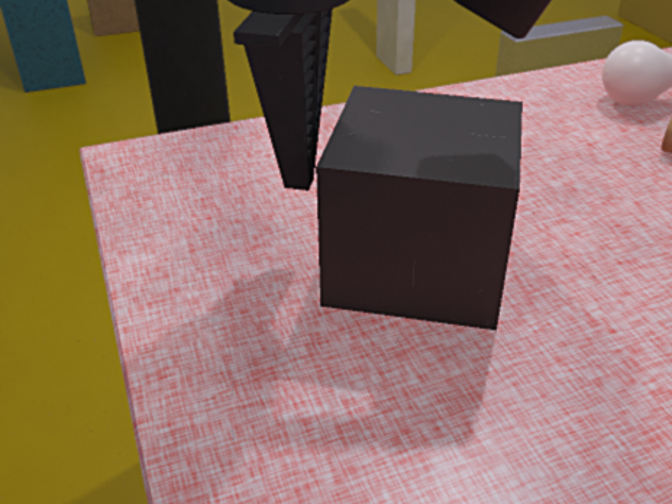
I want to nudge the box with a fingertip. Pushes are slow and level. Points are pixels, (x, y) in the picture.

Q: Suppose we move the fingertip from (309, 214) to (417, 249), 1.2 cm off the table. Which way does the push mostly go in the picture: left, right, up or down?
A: right

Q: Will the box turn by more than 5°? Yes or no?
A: No
